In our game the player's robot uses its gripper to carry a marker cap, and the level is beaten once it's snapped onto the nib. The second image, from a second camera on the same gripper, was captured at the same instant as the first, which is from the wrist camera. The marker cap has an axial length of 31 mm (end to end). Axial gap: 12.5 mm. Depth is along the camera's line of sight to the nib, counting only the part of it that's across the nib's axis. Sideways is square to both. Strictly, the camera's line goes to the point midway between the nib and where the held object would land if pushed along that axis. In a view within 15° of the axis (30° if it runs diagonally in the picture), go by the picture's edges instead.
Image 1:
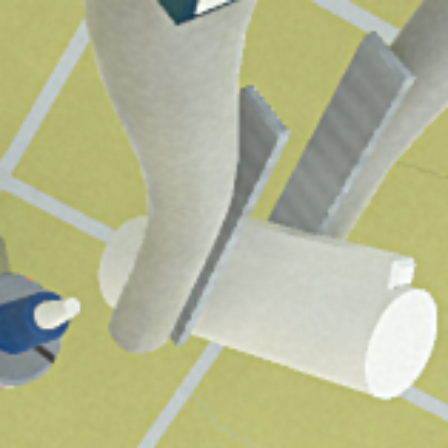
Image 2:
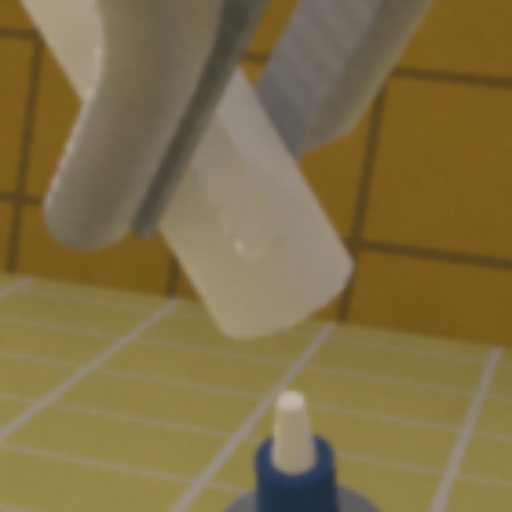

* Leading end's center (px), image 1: x=131, y=263
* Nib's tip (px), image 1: x=72, y=306
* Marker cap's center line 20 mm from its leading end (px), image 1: x=293, y=312
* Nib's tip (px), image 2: x=290, y=400
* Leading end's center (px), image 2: x=287, y=298
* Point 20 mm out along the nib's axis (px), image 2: x=277, y=193
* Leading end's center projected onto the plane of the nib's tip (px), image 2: x=295, y=424
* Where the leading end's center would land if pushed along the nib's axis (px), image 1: x=74, y=285

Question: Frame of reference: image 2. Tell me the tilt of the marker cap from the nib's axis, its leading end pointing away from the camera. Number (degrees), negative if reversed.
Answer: -20

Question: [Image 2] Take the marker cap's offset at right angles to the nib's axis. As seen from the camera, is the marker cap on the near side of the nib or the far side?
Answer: near

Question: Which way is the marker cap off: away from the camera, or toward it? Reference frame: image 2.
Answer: toward

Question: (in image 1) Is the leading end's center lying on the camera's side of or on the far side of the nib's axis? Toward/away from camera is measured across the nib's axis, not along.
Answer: Far side
